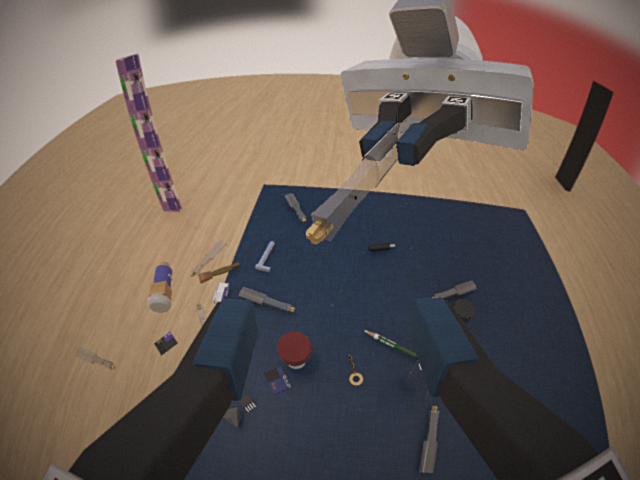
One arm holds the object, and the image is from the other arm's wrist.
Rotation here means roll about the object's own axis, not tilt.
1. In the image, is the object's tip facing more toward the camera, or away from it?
toward
